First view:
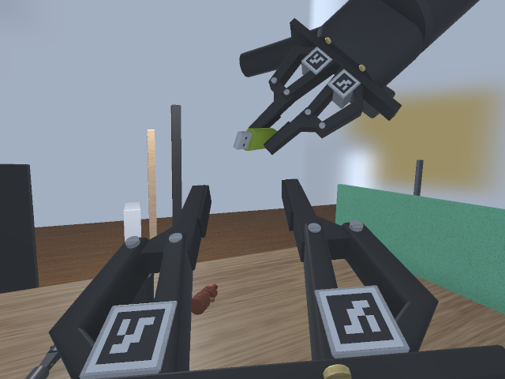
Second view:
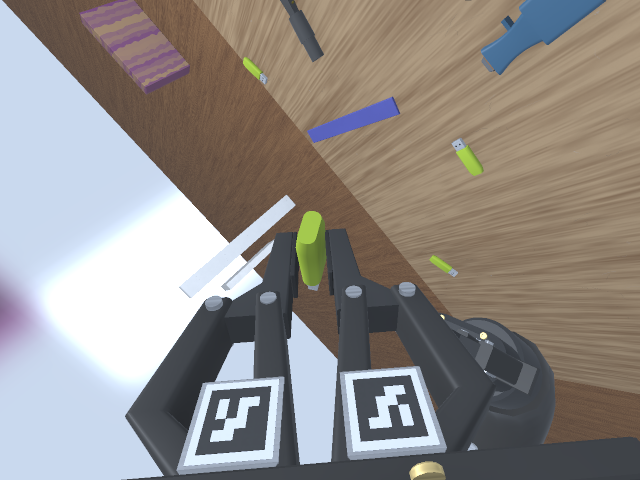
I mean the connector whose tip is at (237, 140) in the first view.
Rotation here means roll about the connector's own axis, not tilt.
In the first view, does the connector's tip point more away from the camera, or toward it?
Toward
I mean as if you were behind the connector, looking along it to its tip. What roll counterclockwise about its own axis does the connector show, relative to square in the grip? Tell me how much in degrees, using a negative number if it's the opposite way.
-16.9
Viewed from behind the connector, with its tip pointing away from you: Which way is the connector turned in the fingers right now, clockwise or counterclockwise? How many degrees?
Clockwise, 16.9 deg
